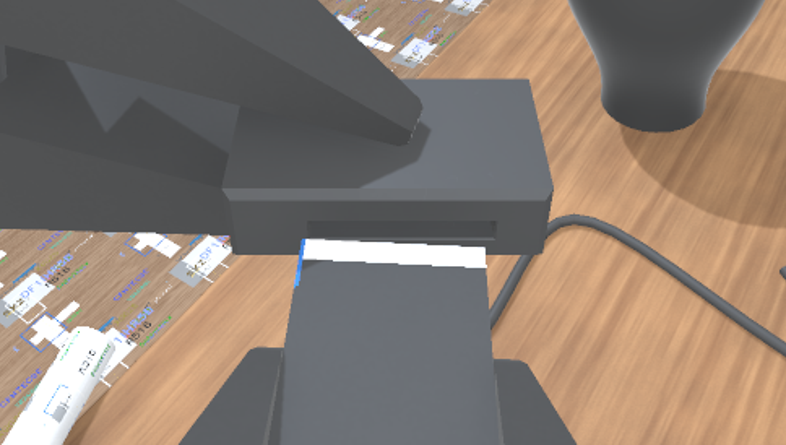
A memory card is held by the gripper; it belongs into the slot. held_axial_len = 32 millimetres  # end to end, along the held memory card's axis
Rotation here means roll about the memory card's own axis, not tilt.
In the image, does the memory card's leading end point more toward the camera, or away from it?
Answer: away
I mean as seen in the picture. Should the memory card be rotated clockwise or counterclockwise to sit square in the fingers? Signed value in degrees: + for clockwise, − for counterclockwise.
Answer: 0
